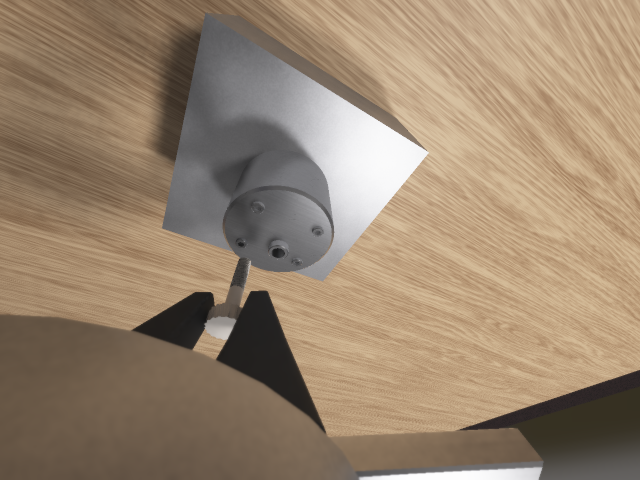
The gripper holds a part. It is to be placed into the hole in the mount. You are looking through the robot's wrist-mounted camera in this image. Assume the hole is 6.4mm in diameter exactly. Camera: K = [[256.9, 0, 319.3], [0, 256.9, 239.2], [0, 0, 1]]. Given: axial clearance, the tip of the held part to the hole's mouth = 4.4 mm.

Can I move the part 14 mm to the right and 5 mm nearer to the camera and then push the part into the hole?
Not yet. Tilt the part's tail end 2.7 degrees further from the camera, pivoting on its leading end. Then make that move, and guide it straight in.
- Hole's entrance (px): x=278, y=253
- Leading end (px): x=244, y=261
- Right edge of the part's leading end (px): x=251, y=262
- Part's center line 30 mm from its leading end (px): x=228, y=316
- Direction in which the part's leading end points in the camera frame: [-0.04, -0.61, 0.79]
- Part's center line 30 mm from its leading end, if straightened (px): x=230, y=318
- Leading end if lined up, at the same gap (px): x=277, y=259
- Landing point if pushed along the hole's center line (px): x=246, y=255
